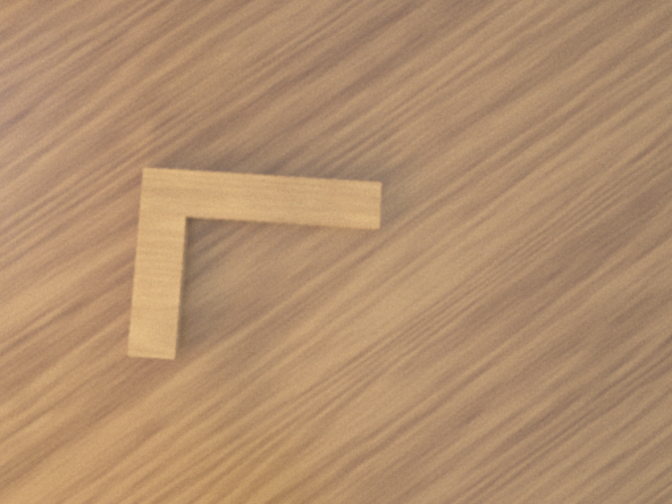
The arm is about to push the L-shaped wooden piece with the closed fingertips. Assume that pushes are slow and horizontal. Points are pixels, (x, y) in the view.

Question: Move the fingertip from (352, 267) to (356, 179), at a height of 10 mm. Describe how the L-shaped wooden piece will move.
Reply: It slides, and turns counterclockwise by about 20° (seen from above).

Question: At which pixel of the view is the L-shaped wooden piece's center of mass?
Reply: (223, 230)
